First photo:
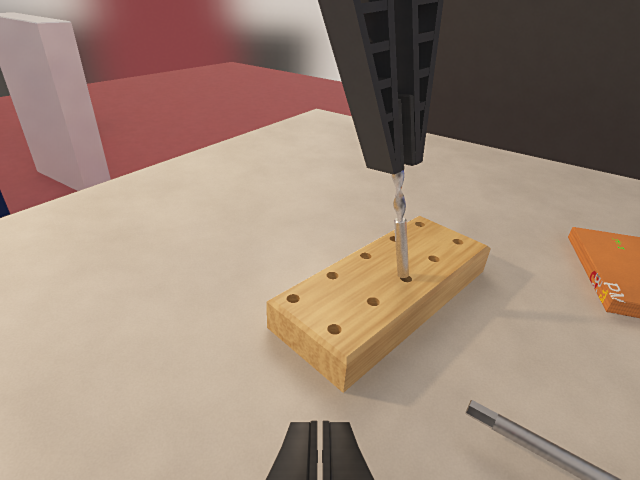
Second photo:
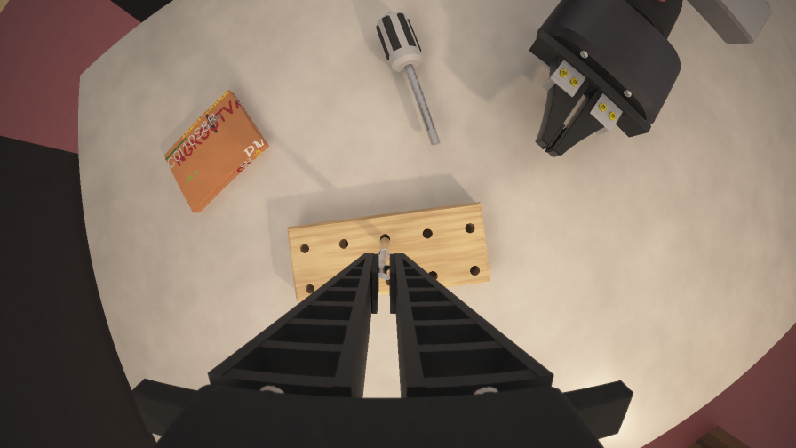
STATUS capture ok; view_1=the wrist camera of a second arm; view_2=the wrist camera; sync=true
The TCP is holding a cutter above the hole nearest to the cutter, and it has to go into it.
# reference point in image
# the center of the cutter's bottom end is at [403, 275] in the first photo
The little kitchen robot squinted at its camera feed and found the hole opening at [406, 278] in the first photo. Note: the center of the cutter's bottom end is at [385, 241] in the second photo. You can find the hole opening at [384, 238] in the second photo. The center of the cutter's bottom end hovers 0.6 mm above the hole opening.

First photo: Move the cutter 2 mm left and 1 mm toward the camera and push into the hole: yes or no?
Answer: No. That move goes the wrong way. Tilt the cutter's rear end 12° right, pivoting on its leading end. Shift the cutter 2 mm right and 1 mm toward the camera. Then push it straight in.

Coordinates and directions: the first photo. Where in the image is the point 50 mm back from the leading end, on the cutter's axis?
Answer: [398, 184]

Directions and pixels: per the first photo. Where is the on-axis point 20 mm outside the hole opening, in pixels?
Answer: [412, 245]

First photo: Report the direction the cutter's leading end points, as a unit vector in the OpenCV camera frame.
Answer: [0.14, 0.87, 0.47]

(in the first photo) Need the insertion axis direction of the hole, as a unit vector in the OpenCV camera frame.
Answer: [-0.05, 0.84, 0.54]

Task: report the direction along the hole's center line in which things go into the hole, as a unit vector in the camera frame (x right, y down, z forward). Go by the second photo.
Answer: [0.08, 0.03, 1.00]

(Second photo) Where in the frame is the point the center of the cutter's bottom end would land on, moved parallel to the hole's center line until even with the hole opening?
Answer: [385, 241]

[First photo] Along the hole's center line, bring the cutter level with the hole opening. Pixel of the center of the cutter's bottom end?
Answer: [403, 276]
